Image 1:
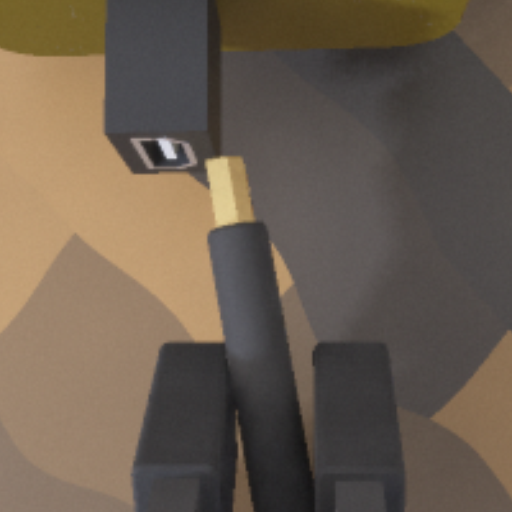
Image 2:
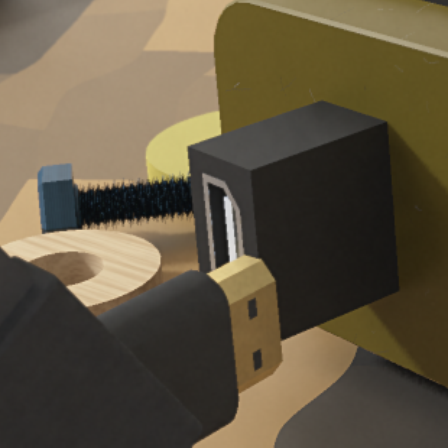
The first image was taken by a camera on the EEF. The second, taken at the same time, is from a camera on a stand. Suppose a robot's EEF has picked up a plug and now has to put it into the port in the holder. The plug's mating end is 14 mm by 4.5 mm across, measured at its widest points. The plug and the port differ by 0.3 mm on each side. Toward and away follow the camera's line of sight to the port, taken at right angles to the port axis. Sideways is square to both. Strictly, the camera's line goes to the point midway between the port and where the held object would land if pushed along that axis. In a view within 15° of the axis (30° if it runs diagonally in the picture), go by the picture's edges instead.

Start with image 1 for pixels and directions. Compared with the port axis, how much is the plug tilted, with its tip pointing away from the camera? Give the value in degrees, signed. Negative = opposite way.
1.0
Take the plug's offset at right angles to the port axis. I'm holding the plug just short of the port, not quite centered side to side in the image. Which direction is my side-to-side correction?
Leftward.
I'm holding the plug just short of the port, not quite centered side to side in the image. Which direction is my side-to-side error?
Rightward.
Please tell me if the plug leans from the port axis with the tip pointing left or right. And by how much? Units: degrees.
9.6° left
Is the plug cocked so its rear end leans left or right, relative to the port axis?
right
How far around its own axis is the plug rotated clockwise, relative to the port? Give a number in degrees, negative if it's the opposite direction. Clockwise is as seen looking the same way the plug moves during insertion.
-0.6
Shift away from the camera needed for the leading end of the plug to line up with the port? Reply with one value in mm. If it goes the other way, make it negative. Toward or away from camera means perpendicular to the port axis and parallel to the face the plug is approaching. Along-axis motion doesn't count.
-6
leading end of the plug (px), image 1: (227, 168)
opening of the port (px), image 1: (166, 154)
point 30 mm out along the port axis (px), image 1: (164, 393)
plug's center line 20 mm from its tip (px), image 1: (253, 317)
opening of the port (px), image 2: (226, 245)
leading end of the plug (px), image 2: (265, 315)
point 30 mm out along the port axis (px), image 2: (2, 331)
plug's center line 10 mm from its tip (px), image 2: (204, 349)
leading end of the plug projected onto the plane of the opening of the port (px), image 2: (269, 314)
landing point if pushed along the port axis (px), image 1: (227, 164)
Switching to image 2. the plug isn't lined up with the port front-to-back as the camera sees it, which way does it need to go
back, away from the camera
